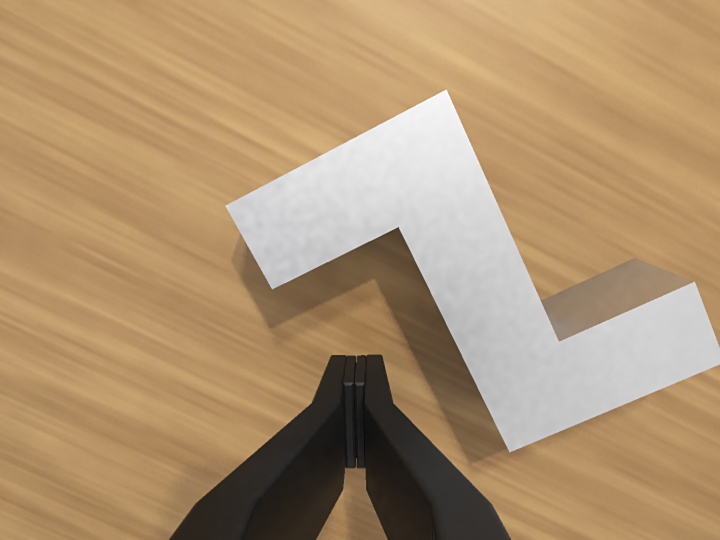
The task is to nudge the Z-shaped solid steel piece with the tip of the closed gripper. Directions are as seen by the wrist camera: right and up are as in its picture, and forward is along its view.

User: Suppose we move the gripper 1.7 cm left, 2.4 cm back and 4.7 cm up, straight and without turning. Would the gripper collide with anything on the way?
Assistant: Yes.

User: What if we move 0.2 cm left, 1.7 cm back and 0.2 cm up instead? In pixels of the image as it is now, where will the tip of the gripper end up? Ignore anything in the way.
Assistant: (350, 404)

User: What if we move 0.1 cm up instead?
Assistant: (357, 389)
